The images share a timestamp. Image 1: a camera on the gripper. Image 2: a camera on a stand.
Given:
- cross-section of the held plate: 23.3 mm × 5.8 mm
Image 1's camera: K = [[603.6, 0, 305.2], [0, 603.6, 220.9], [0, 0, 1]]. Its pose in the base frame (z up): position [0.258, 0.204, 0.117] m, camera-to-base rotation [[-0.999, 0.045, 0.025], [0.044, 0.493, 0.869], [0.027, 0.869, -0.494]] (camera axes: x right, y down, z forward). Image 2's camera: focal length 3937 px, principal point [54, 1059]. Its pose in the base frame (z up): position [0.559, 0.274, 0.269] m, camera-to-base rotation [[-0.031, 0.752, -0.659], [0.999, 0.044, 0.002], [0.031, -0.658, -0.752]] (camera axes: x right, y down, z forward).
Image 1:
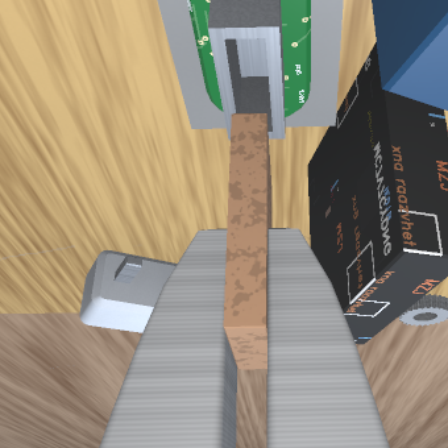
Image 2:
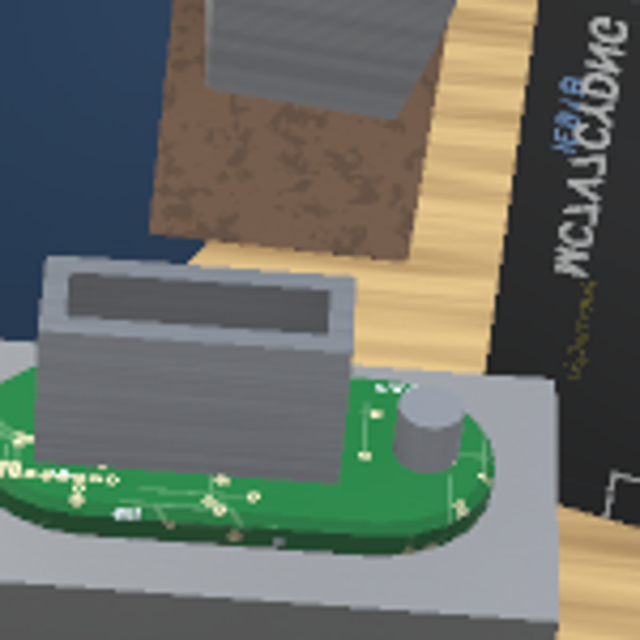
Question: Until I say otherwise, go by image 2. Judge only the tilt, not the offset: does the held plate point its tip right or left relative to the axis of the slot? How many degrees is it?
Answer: Left, 2°
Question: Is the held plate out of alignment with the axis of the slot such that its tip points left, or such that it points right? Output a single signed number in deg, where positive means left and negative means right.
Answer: 2
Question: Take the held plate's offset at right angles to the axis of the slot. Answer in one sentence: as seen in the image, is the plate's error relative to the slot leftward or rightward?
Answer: Its error is rightward.
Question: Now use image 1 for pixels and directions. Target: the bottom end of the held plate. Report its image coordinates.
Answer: [253, 152]
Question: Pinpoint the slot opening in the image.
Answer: [251, 90]
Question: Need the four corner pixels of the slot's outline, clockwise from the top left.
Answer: [224, 39], [265, 38], [272, 131], [239, 132]
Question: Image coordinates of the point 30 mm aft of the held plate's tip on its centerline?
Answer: [251, 312]
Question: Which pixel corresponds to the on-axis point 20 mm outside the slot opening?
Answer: [248, 184]
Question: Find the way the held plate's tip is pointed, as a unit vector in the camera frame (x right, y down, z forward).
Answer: [-0.03, -0.89, 0.46]
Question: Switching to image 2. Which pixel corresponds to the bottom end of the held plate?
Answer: [279, 230]
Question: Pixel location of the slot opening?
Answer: [198, 303]
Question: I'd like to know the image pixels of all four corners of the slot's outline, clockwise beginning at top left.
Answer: [69, 272], [330, 290], [328, 335], [64, 316]
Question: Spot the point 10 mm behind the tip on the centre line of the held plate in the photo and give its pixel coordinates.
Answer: [292, 138]
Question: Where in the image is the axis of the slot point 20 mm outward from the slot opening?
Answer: [211, 120]
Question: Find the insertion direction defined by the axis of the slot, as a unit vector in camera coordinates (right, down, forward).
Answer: [-0.03, 0.66, 0.75]
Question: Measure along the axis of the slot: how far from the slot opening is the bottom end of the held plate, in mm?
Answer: 9 mm
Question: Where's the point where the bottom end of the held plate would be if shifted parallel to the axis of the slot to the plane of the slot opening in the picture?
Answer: [272, 308]
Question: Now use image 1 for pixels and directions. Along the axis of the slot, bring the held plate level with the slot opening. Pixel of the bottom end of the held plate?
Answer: [254, 114]
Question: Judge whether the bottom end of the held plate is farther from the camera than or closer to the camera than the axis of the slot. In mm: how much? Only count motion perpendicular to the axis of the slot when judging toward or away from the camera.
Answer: Farther, 7 mm
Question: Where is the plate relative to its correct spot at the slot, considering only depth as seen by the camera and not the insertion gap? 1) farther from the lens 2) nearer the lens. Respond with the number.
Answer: 1
